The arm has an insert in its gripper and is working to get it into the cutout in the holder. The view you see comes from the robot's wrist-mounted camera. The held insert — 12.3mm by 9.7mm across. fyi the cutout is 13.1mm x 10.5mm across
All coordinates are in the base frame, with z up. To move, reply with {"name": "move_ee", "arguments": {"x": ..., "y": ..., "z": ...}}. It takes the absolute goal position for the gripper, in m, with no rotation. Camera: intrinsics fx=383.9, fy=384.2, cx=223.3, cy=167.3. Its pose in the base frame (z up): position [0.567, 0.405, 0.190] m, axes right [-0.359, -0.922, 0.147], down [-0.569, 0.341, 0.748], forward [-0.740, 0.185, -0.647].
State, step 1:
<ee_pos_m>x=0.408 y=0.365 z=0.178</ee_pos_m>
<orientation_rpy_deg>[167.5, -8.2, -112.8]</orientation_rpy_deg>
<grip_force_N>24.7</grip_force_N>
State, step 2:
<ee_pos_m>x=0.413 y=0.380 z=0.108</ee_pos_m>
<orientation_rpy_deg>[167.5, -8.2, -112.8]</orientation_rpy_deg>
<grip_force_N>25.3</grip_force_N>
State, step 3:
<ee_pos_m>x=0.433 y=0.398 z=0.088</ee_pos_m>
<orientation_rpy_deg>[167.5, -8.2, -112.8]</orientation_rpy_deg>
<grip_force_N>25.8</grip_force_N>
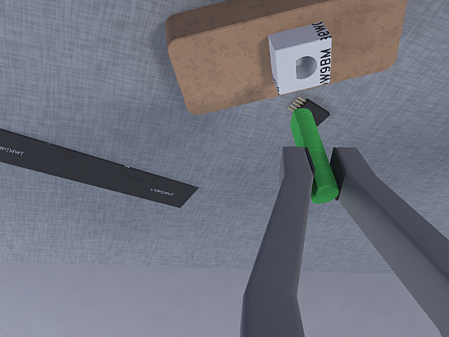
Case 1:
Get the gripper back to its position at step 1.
{"name": "move_ee", "arguments": {"x": 0.408, "y": 0.365, "z": 0.178}}
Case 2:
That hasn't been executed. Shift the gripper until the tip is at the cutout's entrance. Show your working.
Now at x=0.433 y=0.398 z=0.088
Move by x=0.008 y=-0.011 z=-0.022
x: 0.433 + 0.008 = 0.441
y: 0.398 - 0.011 = 0.387
z: 0.088 - 0.022 = 0.066
=> {"name": "move_ee", "arguments": {"x": 0.441, "y": 0.387, "z": 0.066}}
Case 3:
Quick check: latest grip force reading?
25.8 N
